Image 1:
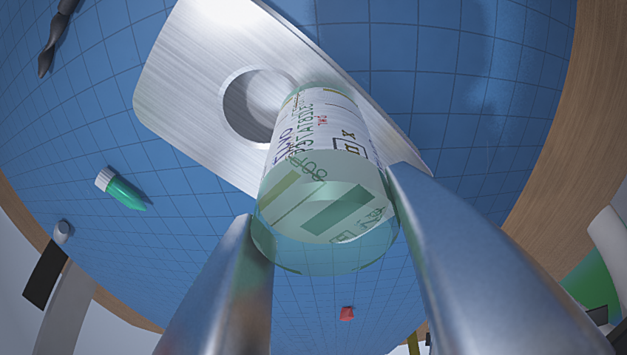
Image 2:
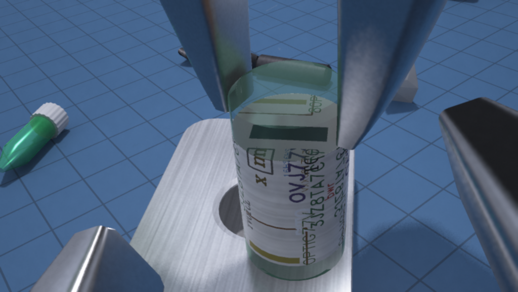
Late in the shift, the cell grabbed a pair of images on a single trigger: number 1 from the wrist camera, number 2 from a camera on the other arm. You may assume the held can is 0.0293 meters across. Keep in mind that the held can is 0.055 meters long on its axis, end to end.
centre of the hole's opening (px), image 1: [260, 109]
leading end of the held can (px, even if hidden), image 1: [319, 118]
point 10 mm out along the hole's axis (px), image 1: [255, 121]
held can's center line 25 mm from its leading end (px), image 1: [321, 156]
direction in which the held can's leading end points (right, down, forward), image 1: [-0.01, -0.64, 0.77]
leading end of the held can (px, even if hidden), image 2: [295, 245]
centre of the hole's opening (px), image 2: [264, 204]
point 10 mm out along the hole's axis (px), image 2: [262, 181]
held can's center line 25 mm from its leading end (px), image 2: [292, 181]
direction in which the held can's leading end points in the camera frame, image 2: [0.07, 0.80, 0.59]
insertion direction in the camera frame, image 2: [0.07, 0.80, 0.59]
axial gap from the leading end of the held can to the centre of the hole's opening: 1 mm
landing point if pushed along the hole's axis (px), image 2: [295, 248]
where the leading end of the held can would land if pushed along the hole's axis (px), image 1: [319, 116]
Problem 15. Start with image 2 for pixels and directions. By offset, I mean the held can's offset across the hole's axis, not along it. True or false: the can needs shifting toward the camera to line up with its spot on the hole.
False
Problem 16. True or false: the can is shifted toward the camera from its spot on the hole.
True
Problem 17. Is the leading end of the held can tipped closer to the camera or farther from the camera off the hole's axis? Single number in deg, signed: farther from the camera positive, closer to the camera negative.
0
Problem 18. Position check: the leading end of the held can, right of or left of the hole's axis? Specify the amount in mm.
9 mm right
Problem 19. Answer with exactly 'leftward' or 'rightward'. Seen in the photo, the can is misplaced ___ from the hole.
rightward
